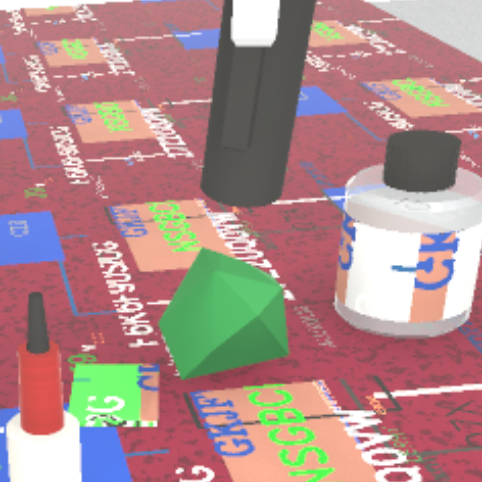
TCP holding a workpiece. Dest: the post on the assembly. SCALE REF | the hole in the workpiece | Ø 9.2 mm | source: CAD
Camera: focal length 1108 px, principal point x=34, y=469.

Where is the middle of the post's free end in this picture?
x=35, y=294

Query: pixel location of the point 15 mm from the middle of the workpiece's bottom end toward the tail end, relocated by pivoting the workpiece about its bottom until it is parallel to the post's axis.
x=245, y=96

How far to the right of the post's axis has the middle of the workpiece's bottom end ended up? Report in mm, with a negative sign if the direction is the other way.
34.7

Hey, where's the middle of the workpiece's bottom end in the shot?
x=240, y=190

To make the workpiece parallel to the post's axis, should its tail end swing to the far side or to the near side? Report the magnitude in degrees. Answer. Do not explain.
6° to the far side

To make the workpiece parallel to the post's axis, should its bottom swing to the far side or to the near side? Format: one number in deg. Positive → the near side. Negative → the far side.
6

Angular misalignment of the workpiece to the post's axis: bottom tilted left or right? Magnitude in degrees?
5° left

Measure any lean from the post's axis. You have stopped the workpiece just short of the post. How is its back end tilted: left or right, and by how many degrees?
Right, 5°

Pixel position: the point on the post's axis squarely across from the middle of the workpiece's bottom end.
x=29, y=190

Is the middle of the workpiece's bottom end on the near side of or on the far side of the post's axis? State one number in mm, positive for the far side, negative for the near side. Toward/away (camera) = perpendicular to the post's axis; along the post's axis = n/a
-2.9

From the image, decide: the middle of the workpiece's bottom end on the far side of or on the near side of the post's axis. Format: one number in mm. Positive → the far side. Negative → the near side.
-2.9

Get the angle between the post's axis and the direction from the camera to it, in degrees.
66

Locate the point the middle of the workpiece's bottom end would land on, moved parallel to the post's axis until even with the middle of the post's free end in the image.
x=235, y=298

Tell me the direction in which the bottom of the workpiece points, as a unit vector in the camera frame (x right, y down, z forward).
[-0.03, 0.78, 0.63]

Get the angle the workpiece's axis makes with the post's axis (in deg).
8
